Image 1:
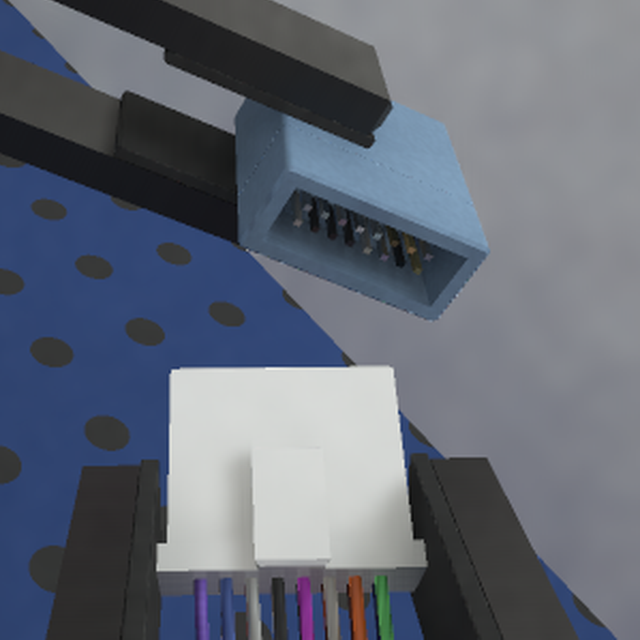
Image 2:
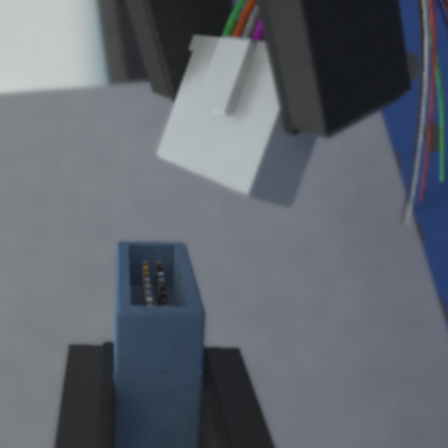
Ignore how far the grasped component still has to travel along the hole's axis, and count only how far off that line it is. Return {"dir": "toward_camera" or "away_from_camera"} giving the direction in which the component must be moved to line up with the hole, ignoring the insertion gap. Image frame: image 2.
{"dir": "away_from_camera"}
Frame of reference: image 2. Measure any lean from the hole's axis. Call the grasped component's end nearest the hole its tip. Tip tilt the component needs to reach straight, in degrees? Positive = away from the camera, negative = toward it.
+12°
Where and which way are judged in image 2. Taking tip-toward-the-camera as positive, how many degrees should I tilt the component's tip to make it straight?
-12 degrees
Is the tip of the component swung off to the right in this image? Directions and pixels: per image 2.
No.
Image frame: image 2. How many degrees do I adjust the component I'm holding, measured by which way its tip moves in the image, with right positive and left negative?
17°
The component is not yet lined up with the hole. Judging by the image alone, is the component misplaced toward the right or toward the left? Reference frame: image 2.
Toward the right
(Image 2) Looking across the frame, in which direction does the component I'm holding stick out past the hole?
To the right.
